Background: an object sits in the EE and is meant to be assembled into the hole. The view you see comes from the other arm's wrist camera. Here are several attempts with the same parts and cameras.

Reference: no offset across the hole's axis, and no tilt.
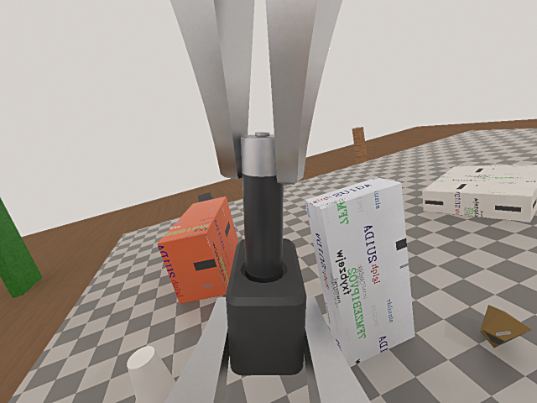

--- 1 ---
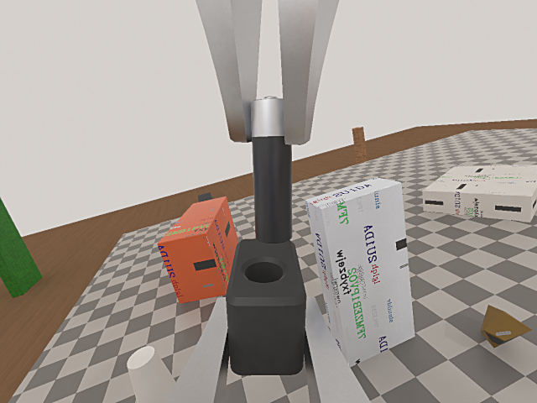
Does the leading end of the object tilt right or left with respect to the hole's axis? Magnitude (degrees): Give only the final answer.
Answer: Right, 1.1°

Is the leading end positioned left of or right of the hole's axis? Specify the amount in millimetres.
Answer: Right, 4 mm

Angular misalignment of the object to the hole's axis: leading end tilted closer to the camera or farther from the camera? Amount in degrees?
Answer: Closer, 6.0°

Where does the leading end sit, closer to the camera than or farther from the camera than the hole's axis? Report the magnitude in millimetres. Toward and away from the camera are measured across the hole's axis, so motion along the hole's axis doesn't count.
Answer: Farther, 4 mm

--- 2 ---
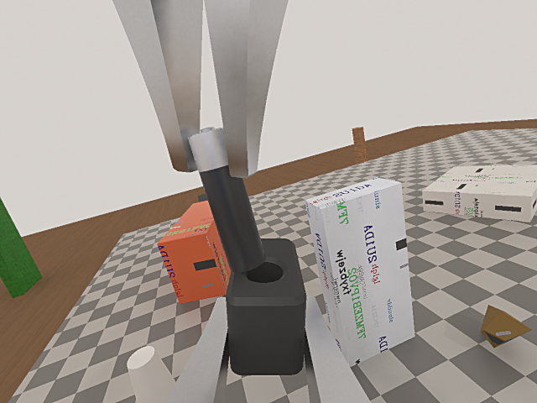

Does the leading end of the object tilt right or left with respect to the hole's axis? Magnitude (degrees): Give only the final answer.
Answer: Right, 13.9°

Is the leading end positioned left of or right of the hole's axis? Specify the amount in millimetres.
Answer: Left, 6 mm

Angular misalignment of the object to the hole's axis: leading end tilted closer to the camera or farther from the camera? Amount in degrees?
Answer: Closer, 5.5°

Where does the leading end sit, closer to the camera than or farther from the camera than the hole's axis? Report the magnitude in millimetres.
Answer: Closer, 1 mm

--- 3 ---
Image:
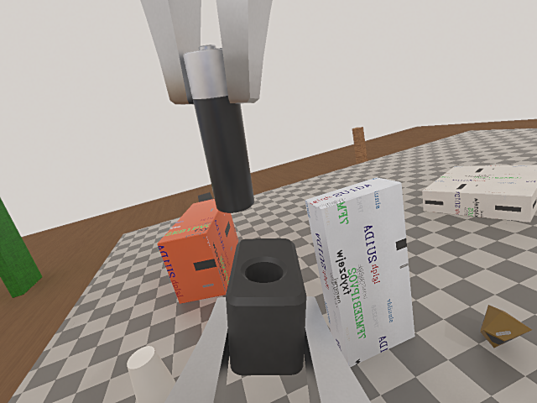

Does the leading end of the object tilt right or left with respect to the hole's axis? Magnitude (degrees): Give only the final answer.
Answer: Right, 6.2°

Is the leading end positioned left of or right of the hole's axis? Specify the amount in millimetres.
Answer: Left, 10 mm

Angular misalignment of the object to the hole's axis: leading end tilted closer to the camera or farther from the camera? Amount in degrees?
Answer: Farther, 8.3°

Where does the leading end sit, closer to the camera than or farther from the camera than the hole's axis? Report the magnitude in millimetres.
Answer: Farther, 5 mm

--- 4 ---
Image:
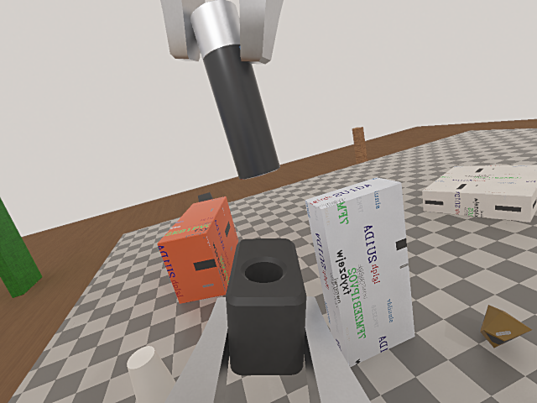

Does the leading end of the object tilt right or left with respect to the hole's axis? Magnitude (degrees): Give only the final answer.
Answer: Right, 15.4°

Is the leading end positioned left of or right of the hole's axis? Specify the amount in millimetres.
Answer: Left, 1 mm

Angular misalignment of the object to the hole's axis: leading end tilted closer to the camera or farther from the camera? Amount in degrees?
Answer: Closer, 7.4°

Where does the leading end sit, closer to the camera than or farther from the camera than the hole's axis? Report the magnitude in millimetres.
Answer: Closer, 2 mm

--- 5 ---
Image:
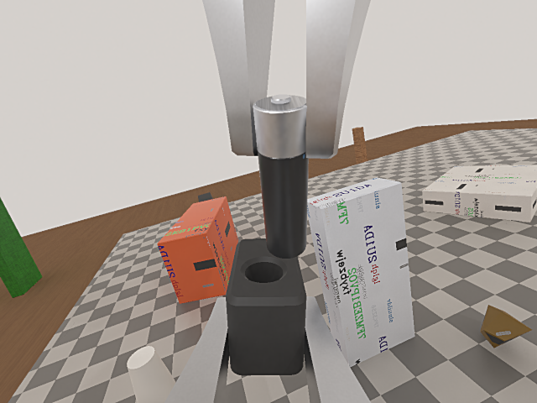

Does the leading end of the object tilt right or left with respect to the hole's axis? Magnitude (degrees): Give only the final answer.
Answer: Right, 3.0°

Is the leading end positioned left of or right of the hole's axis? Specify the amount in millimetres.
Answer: Right, 8 mm

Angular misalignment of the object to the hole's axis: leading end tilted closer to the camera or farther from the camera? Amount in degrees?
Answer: Farther, 17.6°

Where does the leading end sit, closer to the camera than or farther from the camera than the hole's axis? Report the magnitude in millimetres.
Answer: Closer, 3 mm

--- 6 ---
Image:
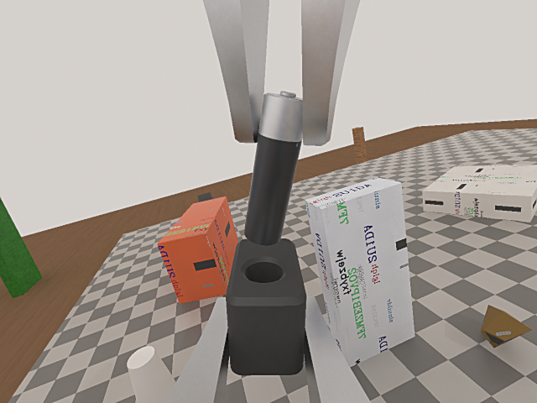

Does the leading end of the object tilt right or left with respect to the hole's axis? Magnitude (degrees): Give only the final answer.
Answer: Left, 9.5°

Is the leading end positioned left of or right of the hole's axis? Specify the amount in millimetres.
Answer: 0 mm

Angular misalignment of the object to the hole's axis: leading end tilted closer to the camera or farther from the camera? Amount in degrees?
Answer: Farther, 6.5°

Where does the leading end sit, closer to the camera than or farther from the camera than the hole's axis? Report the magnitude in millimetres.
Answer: Farther, 3 mm

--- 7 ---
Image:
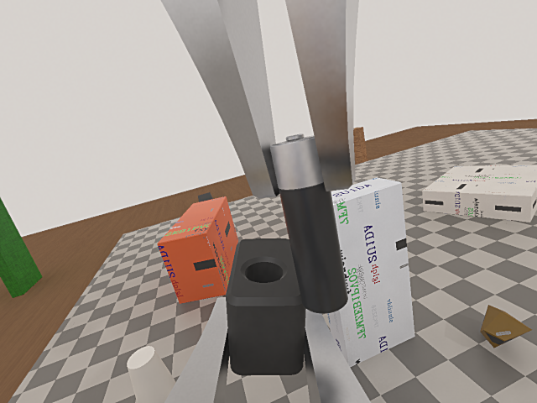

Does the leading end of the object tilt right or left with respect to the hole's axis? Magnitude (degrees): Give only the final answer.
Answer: Right, 12.1°

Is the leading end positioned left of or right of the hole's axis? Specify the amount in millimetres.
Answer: Right, 21 mm

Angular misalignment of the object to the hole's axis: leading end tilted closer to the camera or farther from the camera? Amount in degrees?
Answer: Closer, 3.5°

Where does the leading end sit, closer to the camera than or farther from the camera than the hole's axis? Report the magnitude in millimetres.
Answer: Closer, 18 mm
